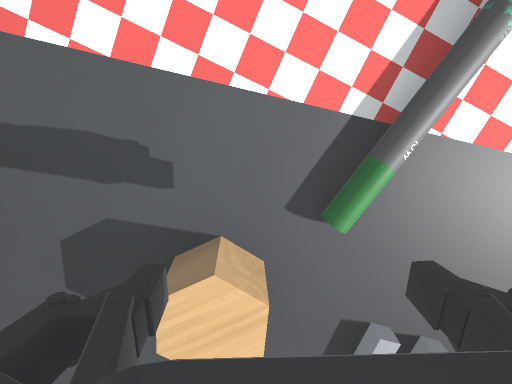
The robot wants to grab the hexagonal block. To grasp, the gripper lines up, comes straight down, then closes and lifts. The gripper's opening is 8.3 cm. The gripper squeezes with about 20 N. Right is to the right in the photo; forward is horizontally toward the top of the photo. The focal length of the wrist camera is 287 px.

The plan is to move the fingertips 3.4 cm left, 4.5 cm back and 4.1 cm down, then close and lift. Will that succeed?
Yes.
